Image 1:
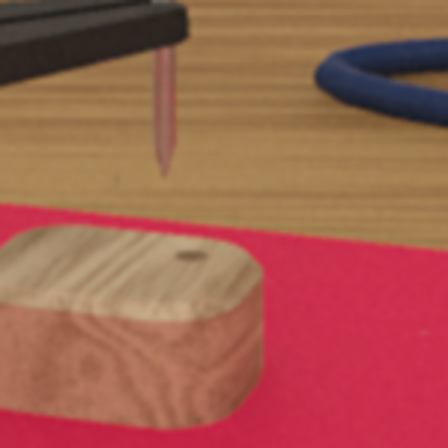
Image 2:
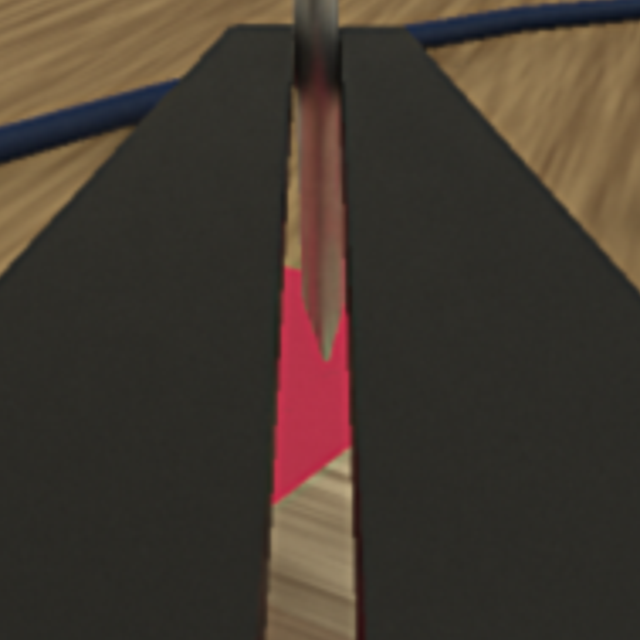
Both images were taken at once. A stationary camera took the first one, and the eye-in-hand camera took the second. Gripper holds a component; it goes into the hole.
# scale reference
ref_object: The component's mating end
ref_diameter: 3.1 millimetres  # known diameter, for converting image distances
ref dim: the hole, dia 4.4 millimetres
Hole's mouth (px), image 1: x=190, y=255
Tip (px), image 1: x=164, y=177
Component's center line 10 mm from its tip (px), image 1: x=164, y=104
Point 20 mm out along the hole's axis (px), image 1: x=192, y=107
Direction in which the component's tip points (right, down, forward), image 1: [0.00, 1.00, 0.08]
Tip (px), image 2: x=325, y=359
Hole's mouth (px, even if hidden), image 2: x=465, y=450
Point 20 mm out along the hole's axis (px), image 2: x=475, y=190
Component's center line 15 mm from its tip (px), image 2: x=320, y=159
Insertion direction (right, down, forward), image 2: [0.00, 0.97, 0.26]
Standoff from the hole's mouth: 7.5 mm
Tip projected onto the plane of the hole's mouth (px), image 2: x=324, y=453
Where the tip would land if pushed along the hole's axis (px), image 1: x=164, y=231
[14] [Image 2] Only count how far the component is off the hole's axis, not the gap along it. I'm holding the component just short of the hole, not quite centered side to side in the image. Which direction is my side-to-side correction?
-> Rightward.
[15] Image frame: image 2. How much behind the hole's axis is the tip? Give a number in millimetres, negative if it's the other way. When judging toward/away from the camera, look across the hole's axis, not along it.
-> -1.5
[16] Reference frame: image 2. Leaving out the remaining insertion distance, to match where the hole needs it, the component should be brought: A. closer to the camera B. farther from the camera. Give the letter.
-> B
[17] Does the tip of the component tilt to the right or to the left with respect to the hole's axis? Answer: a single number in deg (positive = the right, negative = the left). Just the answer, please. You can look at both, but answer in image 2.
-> 2
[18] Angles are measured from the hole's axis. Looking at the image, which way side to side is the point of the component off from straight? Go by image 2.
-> Right
